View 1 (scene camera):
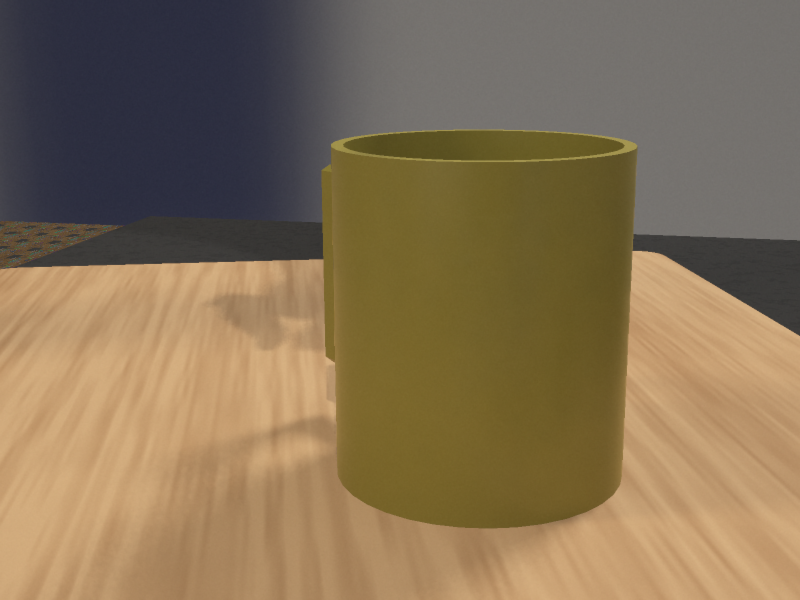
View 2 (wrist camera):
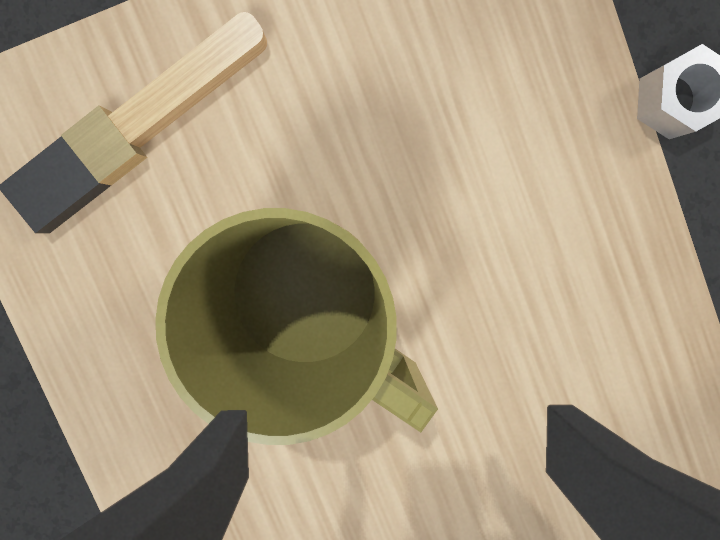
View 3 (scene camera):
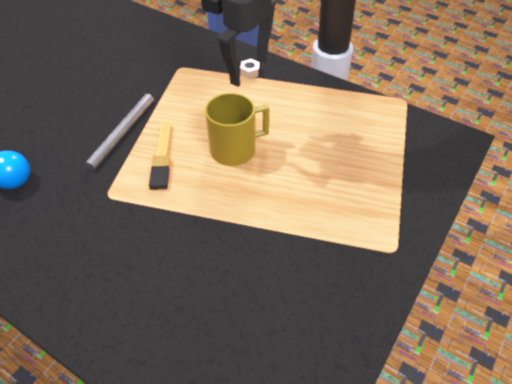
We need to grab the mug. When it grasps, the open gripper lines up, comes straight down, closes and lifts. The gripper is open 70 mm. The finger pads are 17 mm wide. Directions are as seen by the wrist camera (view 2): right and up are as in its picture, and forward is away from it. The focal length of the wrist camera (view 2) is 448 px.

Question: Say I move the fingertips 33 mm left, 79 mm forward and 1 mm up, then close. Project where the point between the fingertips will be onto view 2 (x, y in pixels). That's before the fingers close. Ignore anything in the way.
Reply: [301, 365]

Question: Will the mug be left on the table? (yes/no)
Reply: yes

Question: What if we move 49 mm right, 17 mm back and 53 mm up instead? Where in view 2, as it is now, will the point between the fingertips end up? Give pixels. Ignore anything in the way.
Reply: [656, 207]

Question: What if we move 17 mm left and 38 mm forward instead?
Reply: [334, 396]
